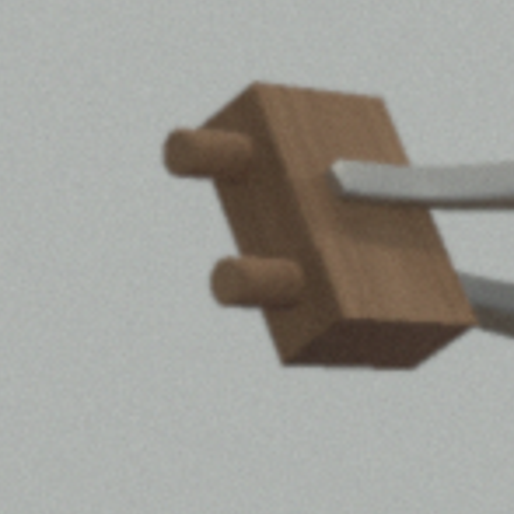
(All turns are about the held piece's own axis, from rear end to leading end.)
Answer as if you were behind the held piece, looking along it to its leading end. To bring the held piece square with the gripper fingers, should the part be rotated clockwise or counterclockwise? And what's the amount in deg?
10 deg clockwise

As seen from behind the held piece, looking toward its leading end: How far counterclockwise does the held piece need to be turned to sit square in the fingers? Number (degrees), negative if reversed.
-10

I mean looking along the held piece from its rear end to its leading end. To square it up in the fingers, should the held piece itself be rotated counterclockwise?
no

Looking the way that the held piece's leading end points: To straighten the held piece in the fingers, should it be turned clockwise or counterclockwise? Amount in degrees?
10 deg clockwise

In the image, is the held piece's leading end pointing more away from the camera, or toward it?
toward
